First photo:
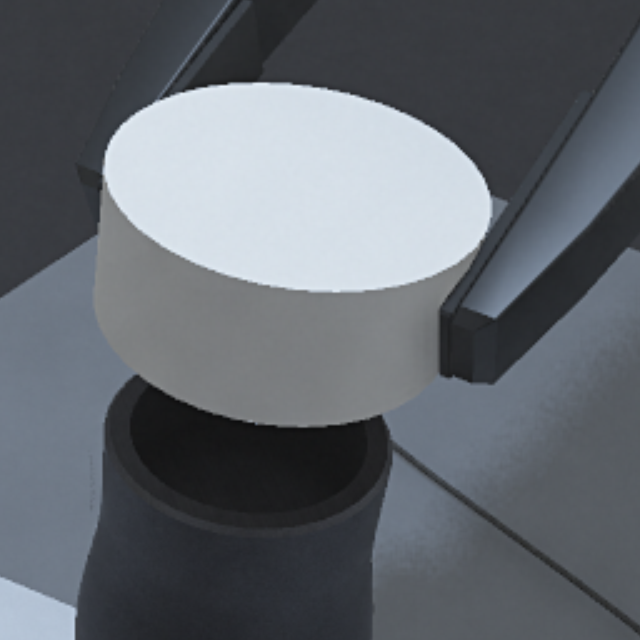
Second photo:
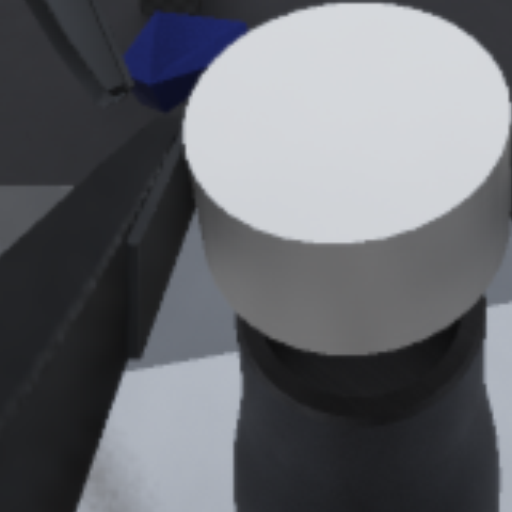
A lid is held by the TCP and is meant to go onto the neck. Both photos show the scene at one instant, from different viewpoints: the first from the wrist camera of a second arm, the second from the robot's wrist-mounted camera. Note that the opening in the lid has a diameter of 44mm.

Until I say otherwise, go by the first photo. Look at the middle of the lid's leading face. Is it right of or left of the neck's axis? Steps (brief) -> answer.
Leading end at (270, 308), neck at (247, 430)
Gap along the axis ≈ 21.2 mm
Pushed straight on, it lands at (254, 424)
Its miss has a component of 5.5 px right
Scale that way ≈ 6.84 px/mm
Offset = 5.5 / 6.84 = 0.8 mm
So: Right

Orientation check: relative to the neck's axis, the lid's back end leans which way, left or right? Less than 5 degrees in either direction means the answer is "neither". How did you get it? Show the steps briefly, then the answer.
Leading end at (270, 308)
20 mm back along its center line: (294, 182)
If it were straight, that would be at (287, 181)
The difference has a component of 7.0 px right
At about 7.98 px/mm, that's 7.0 / 7.98 = 0.9 mm
Its back end leans asin(0.9 / 20) = 3° that way, so its leading end points left
So: neither

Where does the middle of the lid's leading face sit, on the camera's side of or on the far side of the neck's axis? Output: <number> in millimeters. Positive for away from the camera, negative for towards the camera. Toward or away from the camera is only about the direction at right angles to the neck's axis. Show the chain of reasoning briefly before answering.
The first photo: leading end at (270, 308), neck at (247, 430)
The second photo: leading end at (356, 205), neck at (360, 291)
Let g be the gap along the axis, d the offset away from the first photo's camera, and s the offset to the right in the first photo
s ≈ 0.8 mm
In the first photo it looks 16.9 mm out along the axis: 0.76 g + 0.65 d = 16.9
In the second photo it looks 11.8 mm out along the axis: 0.62 g - 0.71 d - 0.34 s = 11.8
Solving: g = 21.1 mm, d = 1.4 mm
So: 1.4

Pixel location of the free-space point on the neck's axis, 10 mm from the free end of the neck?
(254, 377)

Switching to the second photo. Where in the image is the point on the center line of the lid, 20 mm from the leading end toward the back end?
(346, 107)

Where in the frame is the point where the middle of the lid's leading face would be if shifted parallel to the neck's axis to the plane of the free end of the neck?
(359, 300)
